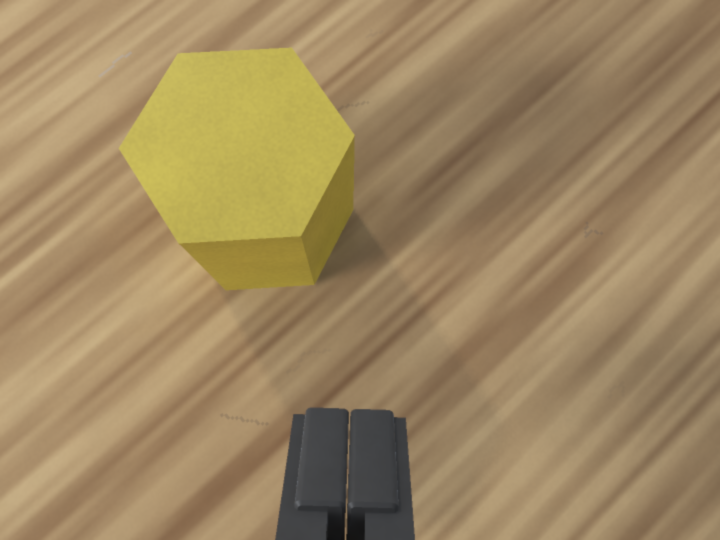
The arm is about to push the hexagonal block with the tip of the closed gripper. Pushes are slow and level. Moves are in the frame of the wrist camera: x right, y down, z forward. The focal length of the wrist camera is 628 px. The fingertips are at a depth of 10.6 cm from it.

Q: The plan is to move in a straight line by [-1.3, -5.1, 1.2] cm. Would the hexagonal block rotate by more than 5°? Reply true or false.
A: true

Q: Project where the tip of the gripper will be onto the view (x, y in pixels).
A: [281, 158]
